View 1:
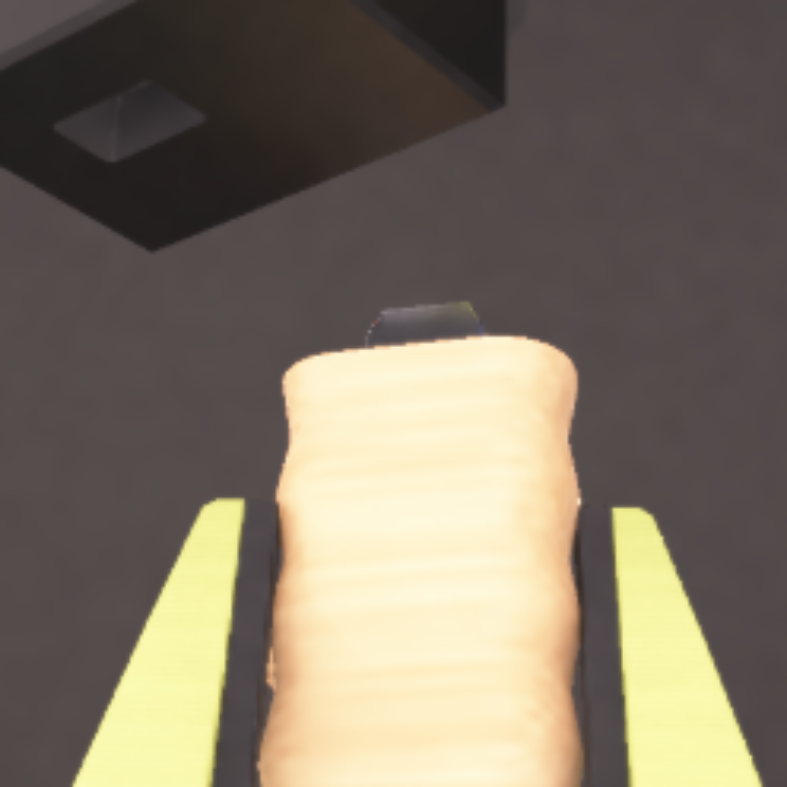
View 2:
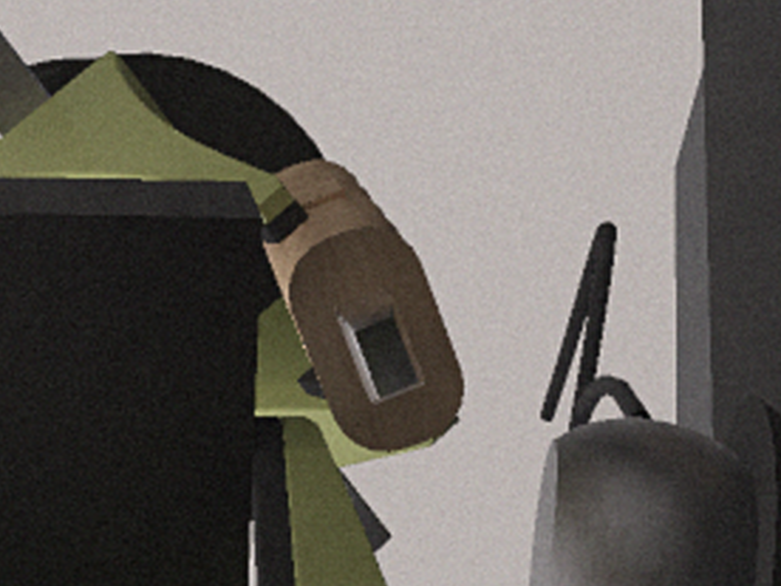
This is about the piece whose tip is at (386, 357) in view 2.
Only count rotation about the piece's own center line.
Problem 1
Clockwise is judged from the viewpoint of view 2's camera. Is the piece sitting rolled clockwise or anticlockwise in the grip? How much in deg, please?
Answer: Clockwise, 15°

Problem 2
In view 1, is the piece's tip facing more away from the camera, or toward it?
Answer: Away

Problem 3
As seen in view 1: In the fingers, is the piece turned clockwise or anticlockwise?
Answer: Anticlockwise

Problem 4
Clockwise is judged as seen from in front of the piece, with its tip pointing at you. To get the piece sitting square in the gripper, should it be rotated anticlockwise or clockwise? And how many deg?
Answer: Anticlockwise, 15°
